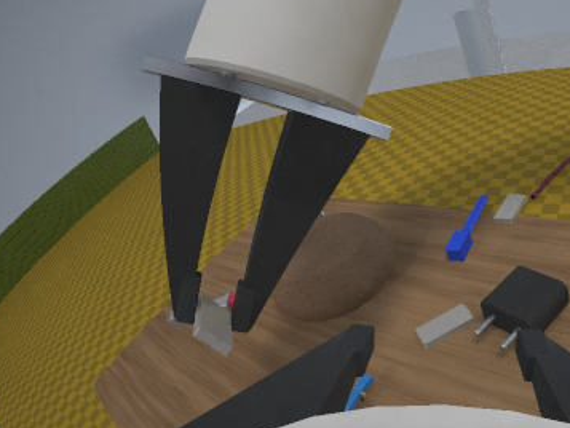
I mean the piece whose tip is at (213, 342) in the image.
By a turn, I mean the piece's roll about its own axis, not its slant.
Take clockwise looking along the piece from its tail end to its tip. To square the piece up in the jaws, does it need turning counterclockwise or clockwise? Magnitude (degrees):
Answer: Clockwise, 26 degrees
